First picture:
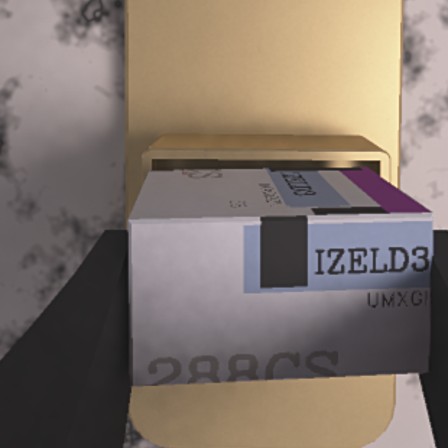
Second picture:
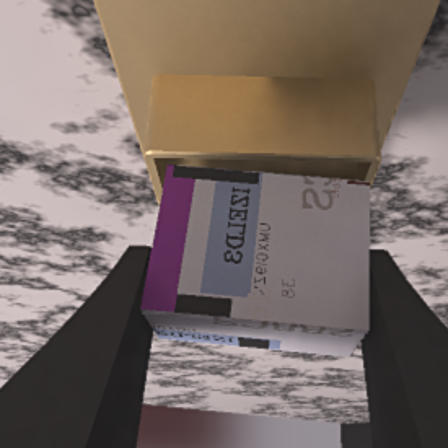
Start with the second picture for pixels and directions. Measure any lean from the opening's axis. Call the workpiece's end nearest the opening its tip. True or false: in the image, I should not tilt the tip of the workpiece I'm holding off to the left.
False
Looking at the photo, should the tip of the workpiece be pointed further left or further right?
It should be pointed further left.
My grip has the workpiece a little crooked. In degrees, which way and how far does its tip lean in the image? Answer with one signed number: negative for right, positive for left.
-4.4°
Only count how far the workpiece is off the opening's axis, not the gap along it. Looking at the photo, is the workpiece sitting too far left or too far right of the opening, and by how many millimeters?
Too far right, 1 mm
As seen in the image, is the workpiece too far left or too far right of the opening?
Too far right
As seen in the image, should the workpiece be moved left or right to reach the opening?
Left
